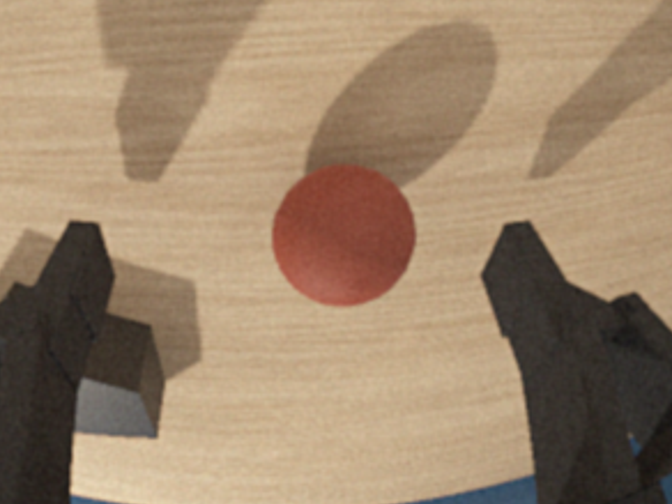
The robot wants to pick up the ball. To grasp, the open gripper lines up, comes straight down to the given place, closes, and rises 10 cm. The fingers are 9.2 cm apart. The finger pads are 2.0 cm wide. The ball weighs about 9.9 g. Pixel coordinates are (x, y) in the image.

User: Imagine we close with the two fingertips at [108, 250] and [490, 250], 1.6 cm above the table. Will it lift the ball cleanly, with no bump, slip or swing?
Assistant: Yes
